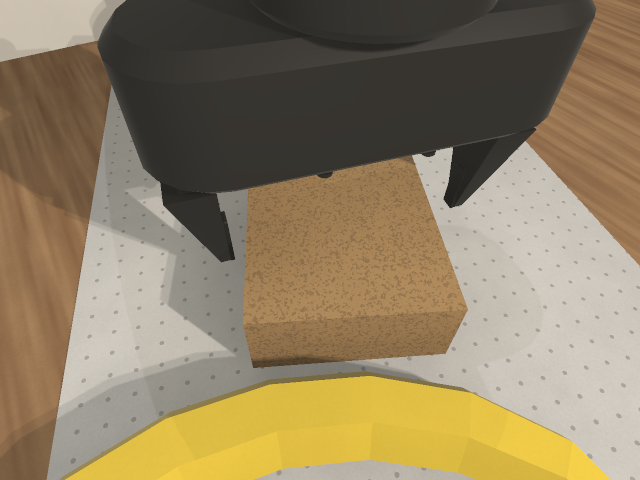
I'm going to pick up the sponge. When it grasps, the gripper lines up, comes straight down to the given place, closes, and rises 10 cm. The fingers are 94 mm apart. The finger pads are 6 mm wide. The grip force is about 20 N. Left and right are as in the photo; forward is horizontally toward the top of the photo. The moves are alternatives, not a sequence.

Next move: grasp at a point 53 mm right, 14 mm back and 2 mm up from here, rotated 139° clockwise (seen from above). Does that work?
No.

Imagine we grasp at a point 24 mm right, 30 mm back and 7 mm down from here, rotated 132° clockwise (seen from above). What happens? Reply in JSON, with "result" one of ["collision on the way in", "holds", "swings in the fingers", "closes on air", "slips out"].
{"result": "collision on the way in"}

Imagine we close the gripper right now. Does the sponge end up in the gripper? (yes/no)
yes
